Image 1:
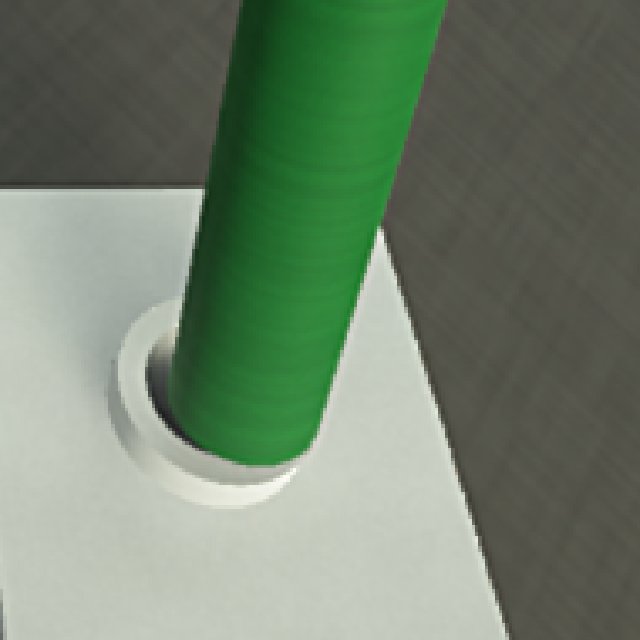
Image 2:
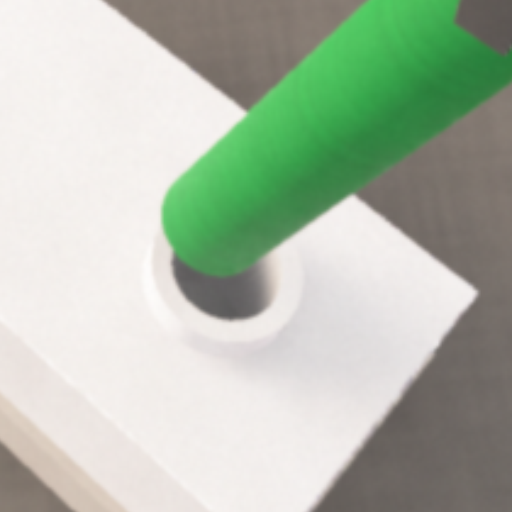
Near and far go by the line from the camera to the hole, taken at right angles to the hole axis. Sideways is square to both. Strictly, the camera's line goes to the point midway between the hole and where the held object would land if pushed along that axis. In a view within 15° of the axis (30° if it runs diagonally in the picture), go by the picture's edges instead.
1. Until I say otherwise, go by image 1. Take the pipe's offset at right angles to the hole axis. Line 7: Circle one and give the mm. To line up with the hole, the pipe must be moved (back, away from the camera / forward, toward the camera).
Back, away from the camera, 3.6 mm
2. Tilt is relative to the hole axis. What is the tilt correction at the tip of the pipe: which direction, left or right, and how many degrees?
Left, 9.8°
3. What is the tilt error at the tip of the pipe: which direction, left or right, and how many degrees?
Right, 9.8°
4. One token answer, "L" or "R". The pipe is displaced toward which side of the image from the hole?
R
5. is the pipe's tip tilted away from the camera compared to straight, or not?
no
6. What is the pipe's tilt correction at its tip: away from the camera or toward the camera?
The tip needs 6.3° away from the camera.
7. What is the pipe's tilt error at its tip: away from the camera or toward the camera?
The tip is off by 6.3° toward the camera.
